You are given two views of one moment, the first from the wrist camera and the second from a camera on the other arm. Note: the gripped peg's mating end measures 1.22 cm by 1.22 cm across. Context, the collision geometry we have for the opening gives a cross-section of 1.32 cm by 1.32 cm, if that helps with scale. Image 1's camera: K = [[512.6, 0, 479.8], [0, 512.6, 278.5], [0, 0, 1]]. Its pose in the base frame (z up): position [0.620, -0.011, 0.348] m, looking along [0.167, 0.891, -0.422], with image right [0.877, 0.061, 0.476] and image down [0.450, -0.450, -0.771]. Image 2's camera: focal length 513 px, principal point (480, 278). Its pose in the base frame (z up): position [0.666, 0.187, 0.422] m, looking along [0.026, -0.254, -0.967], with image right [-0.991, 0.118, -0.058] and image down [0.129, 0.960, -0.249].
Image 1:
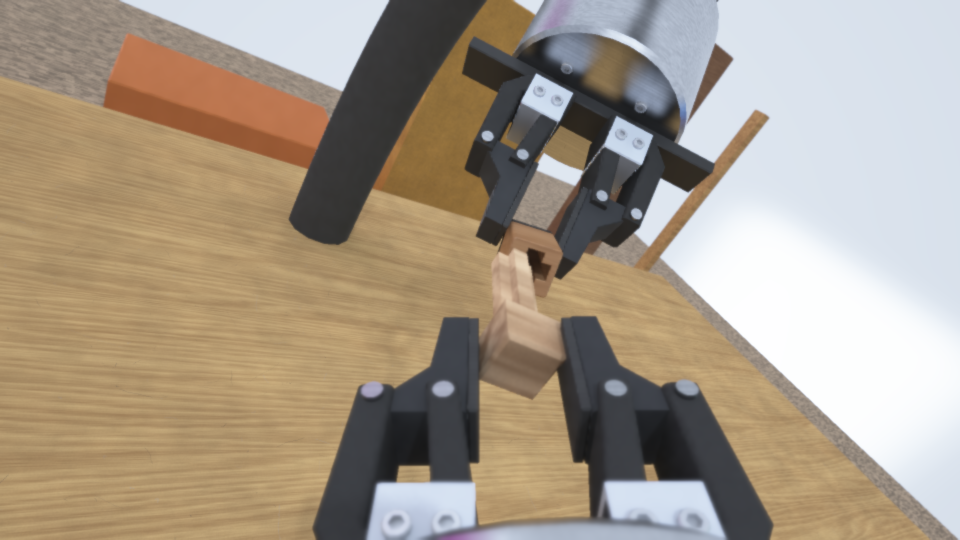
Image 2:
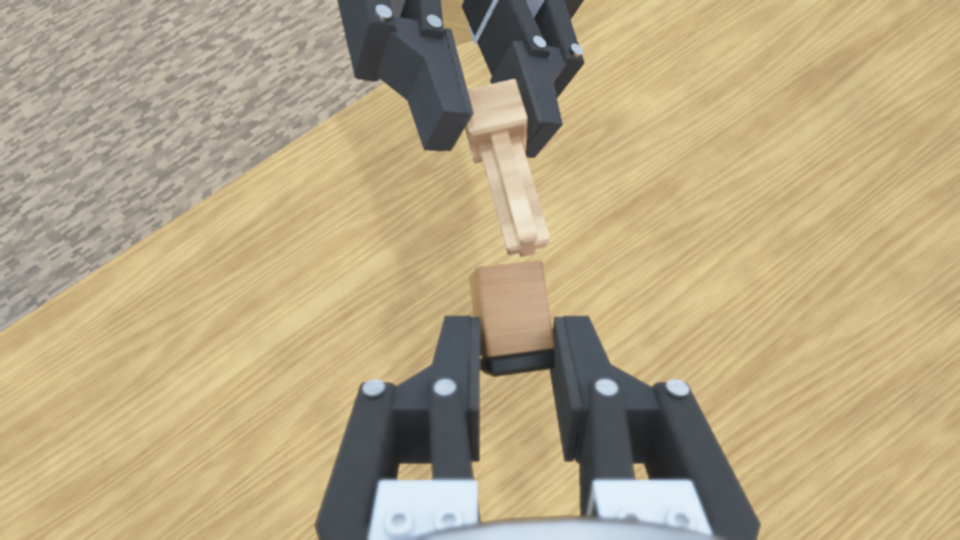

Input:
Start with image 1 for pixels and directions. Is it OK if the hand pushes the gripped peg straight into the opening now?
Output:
Not yet. Tilt the gripped peg's back end 4° to the right and 13° toward the viewer, pivoting on its tip. Twist it 10° anticlockwise, as seen from its back end. Move the gripped peg 6 mm to the right and 5 mm away from the viewer. Then push it straight in.

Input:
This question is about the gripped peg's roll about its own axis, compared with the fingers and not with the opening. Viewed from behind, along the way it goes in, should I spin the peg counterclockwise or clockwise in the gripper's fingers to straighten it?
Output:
counterclockwise

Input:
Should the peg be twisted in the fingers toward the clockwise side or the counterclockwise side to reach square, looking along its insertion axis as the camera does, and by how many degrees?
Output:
the counterclockwise side, 28 degrees

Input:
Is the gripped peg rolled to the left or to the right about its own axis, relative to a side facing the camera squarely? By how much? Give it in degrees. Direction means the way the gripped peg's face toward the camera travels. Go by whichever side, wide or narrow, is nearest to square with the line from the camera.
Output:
34° right
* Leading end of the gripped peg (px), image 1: (511, 263)
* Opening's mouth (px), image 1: (530, 268)
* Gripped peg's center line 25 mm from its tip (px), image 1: (515, 308)
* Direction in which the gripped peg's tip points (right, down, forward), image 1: [0.00, -0.55, 0.83]
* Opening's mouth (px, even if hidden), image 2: (503, 268)
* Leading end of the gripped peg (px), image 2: (528, 248)
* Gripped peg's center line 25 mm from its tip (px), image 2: (507, 172)
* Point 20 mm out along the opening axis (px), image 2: (494, 198)
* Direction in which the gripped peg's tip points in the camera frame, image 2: [0.22, 0.92, -0.33]
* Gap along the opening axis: 5 mm
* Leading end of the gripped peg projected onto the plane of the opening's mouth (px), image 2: (531, 265)
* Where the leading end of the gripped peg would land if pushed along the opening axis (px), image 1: (510, 259)
